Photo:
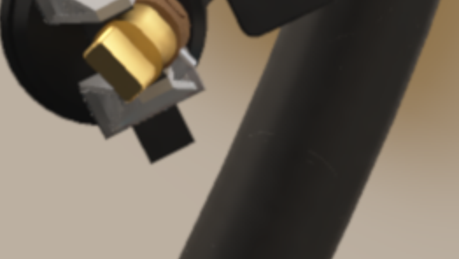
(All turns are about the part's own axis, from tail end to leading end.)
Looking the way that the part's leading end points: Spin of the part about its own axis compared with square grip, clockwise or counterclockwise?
Clockwise
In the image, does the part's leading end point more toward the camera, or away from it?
Toward
